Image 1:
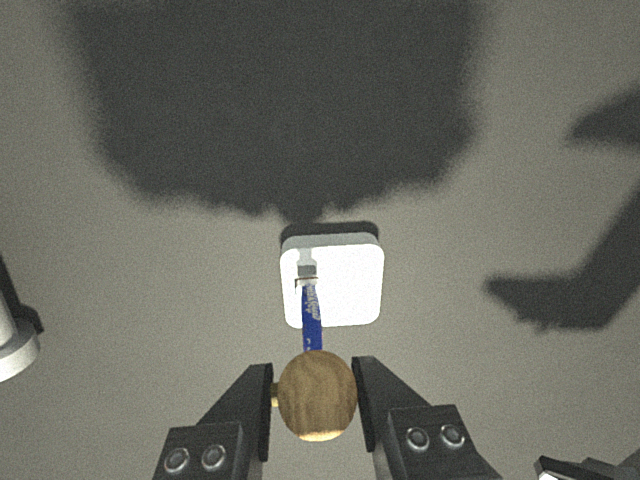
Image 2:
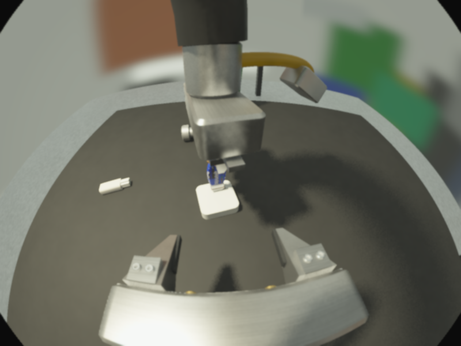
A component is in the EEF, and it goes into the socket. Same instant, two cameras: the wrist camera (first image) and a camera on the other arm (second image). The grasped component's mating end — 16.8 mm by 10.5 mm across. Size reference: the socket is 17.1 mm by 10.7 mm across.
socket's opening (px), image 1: (305, 280)
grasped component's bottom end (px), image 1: (308, 285)
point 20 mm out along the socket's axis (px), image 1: (306, 309)
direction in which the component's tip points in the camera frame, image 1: [-0.08, -0.46, 0.89]
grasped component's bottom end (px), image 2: (217, 188)
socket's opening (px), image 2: (218, 187)
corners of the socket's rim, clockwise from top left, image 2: (211, 185), (223, 183), (226, 189), (213, 192)
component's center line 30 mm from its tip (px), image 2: (216, 172)
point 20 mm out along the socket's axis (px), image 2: (218, 176)
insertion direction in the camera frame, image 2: [-0.01, 0.71, 0.70]
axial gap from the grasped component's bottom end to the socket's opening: 0.4 mm
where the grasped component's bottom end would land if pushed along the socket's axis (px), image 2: (217, 188)
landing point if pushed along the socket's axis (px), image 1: (308, 285)
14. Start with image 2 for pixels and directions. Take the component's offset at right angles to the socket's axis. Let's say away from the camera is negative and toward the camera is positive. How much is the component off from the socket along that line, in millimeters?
+1.8 mm
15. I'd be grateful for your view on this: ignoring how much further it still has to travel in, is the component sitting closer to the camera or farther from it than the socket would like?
closer
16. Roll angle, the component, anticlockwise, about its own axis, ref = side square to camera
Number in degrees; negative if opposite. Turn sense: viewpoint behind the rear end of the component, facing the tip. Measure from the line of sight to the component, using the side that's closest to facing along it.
13
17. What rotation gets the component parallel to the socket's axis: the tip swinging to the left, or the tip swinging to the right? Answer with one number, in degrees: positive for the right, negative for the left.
2
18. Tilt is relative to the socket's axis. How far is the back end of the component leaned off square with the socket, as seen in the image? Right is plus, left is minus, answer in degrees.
2°
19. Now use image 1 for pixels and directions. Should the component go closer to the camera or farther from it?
Closer
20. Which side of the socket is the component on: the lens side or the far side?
the far side
